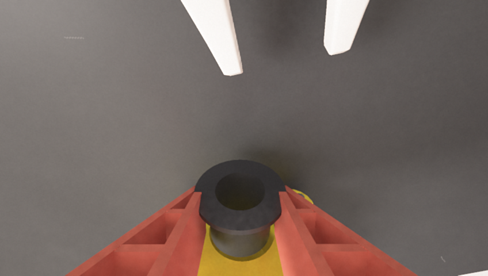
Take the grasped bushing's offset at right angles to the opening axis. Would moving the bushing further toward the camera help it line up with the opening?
No
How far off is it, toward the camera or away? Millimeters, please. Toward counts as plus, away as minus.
+0.7 mm
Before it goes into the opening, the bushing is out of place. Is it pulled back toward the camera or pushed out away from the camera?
Pulled back
